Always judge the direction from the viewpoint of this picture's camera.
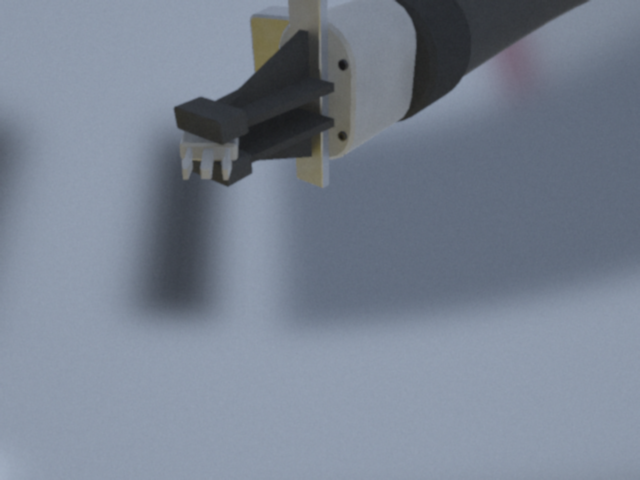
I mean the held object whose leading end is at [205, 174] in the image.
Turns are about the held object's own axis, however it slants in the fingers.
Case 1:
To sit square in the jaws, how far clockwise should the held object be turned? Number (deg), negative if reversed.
-5
